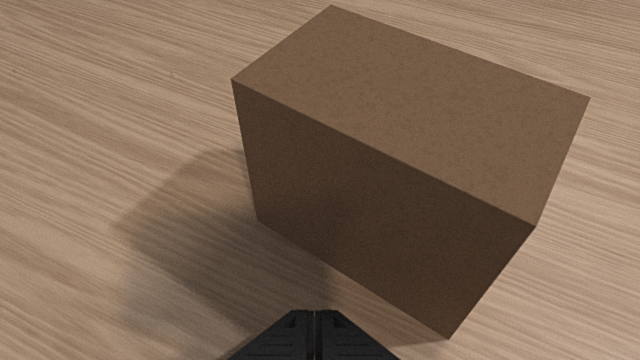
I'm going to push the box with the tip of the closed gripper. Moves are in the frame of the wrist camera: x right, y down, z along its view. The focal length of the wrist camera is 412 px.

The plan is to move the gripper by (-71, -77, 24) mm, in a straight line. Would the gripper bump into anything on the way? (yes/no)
no
